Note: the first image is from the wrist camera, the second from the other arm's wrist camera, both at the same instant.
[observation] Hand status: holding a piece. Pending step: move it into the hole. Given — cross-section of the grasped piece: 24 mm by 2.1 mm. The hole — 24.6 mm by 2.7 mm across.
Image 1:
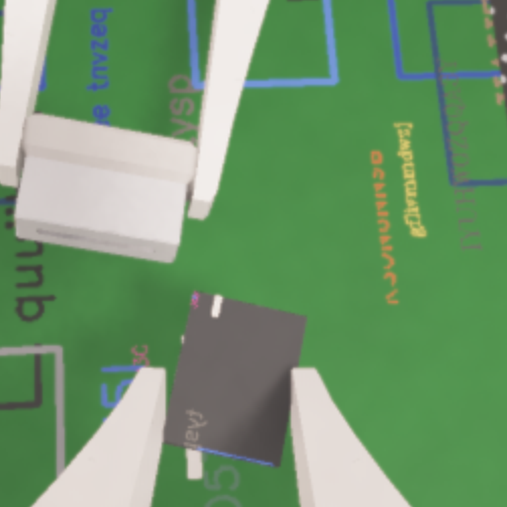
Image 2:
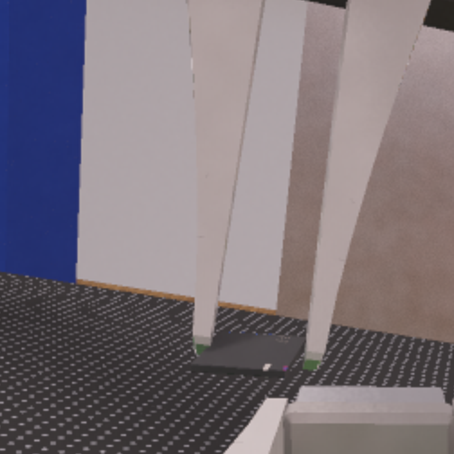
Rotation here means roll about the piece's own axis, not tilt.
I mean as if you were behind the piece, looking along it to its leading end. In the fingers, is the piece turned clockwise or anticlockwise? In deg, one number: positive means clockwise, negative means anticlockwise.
7.7
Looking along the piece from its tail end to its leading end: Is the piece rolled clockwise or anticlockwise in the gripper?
clockwise
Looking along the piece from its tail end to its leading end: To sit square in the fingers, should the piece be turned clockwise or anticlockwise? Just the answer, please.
anticlockwise
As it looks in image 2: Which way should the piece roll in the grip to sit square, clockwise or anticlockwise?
clockwise
